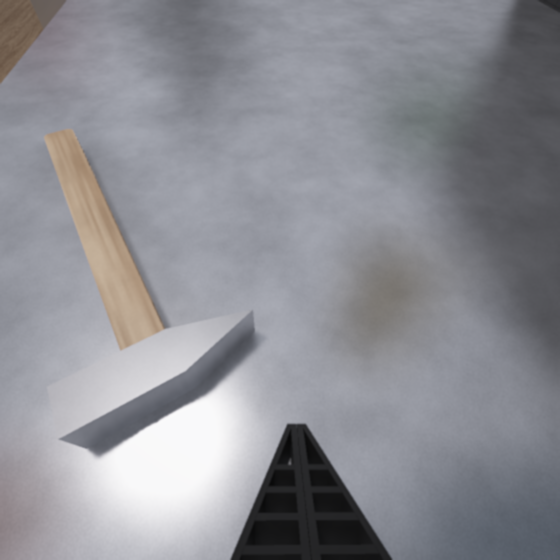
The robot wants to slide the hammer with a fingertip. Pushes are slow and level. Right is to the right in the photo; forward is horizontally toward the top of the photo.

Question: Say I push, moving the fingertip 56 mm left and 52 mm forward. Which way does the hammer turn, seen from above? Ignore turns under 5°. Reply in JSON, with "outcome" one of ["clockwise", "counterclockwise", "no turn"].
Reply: {"outcome": "counterclockwise"}
